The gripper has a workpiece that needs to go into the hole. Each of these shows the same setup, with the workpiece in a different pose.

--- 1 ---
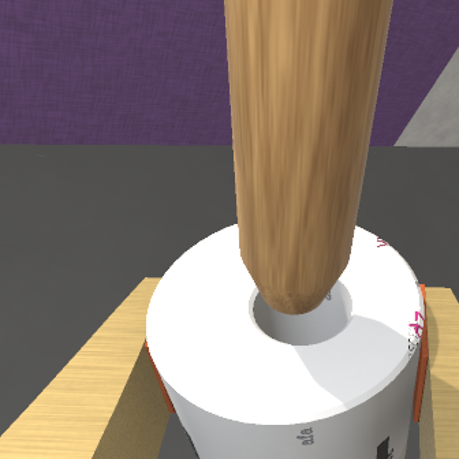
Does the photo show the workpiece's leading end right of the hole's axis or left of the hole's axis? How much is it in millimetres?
1.0 mm left
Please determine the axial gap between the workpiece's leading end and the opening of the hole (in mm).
5.2

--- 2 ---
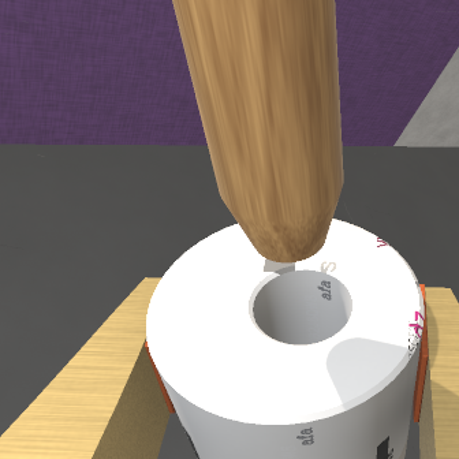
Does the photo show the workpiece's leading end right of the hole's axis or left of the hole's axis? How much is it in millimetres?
0.7 mm left
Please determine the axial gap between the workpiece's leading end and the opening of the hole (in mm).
15.2
